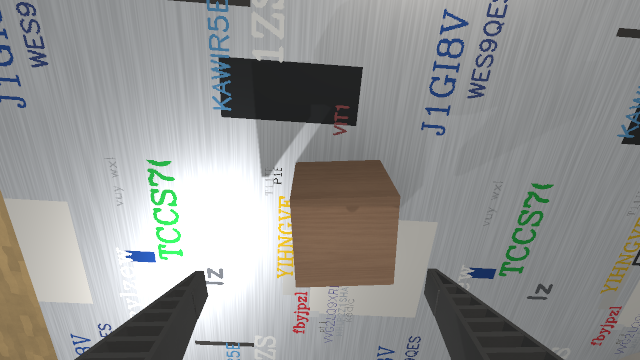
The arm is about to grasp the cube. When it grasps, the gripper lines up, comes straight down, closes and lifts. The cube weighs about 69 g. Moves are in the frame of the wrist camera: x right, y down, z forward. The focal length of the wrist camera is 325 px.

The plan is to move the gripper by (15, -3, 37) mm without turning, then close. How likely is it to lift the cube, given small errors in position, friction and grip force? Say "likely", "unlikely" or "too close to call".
likely

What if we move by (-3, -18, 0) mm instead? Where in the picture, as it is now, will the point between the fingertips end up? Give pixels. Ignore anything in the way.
(309, 244)

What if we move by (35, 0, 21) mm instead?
(382, 269)

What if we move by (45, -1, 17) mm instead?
(404, 270)
